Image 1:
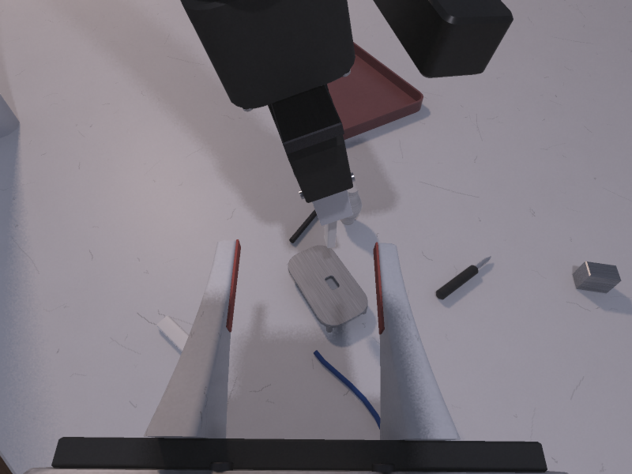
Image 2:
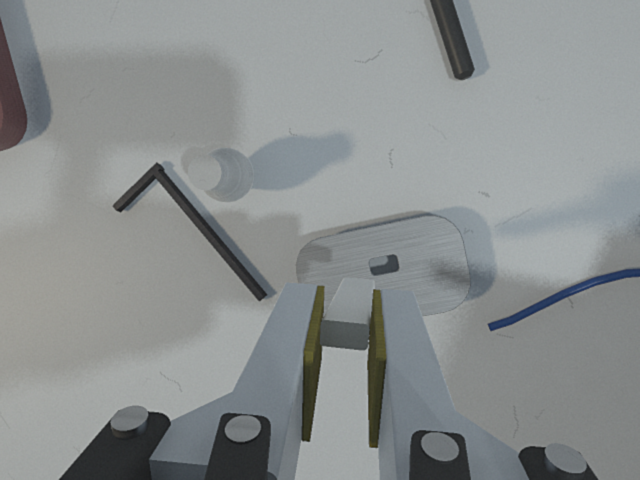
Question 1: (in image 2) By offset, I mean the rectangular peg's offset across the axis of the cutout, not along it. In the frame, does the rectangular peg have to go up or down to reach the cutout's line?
It has to go up in the frame.
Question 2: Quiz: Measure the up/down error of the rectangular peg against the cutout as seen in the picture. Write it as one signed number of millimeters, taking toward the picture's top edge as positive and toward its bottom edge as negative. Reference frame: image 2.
-0.9 mm
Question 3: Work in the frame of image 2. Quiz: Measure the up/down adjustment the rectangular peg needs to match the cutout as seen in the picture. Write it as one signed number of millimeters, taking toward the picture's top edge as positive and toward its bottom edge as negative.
+0.9 mm
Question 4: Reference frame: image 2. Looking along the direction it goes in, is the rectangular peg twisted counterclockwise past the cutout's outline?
No.
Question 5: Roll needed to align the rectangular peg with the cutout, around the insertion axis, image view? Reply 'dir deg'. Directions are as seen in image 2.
ccw 16
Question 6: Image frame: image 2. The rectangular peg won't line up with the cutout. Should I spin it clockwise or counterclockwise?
Spin it 16° counterclockwise.
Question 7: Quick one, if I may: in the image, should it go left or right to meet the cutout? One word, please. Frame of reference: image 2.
right
